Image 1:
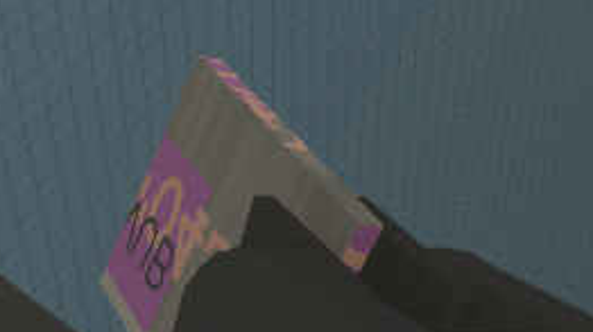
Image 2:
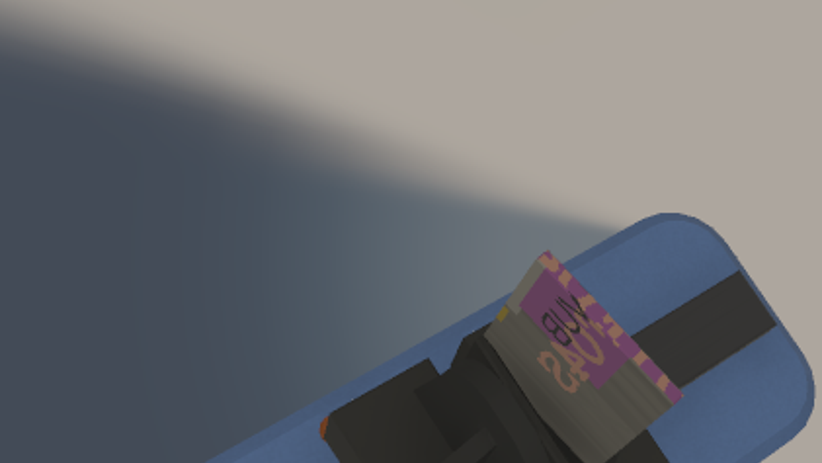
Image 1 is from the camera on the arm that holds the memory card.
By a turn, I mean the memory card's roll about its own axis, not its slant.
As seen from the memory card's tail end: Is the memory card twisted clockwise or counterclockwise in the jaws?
clockwise

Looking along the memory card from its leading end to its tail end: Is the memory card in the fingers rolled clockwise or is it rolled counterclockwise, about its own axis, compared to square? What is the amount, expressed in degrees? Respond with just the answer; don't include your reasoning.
counterclockwise, 10.1°

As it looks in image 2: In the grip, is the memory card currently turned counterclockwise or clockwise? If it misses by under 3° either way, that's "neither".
counterclockwise

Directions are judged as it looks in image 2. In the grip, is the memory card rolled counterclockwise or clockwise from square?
counterclockwise

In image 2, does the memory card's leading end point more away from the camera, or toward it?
toward
